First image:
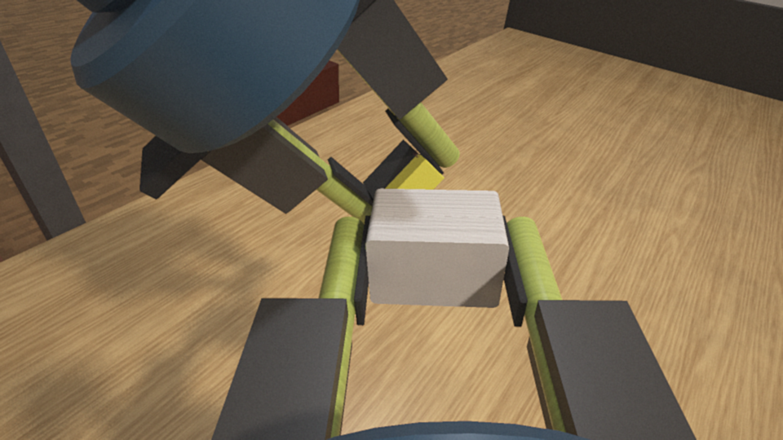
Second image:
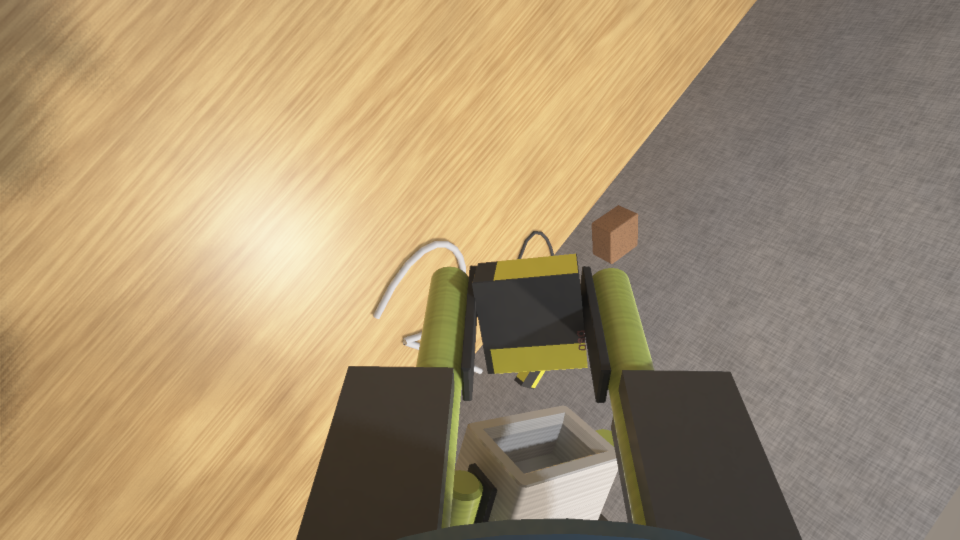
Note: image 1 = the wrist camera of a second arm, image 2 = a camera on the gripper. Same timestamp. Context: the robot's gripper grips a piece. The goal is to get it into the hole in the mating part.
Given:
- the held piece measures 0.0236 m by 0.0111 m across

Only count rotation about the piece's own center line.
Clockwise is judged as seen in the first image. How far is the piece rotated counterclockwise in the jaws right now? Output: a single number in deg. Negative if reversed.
+4
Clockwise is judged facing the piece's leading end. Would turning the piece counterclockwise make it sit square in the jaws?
no
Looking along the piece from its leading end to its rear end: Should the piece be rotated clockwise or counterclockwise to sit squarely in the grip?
clockwise
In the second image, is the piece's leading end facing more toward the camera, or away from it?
away
